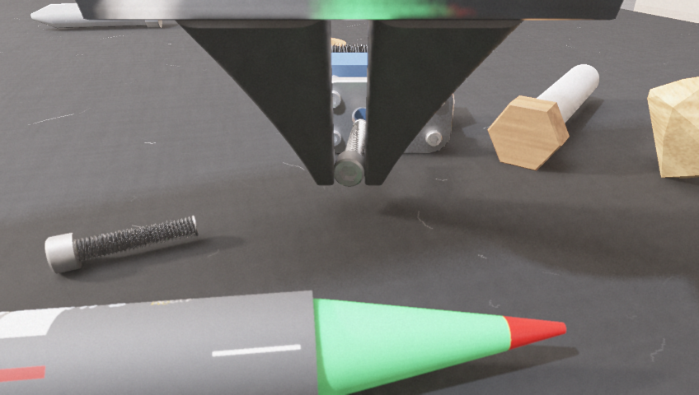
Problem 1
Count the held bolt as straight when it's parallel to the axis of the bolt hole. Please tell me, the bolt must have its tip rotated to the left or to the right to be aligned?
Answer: To the left.

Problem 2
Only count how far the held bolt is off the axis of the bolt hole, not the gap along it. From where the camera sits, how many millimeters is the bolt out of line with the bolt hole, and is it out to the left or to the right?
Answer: 0.6 mm, to the left
